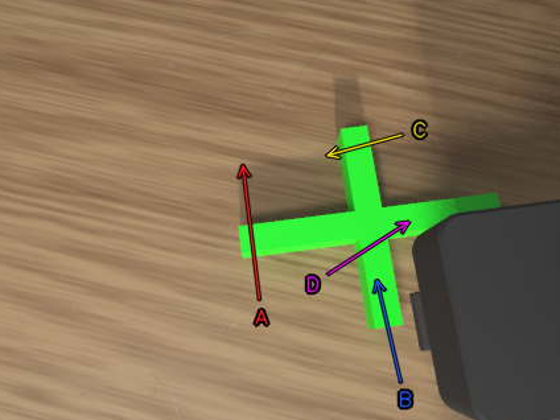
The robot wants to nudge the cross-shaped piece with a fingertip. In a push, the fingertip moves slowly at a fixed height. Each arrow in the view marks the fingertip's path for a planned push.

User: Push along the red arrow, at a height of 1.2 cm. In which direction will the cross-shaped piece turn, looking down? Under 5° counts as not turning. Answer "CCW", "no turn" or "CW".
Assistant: CW
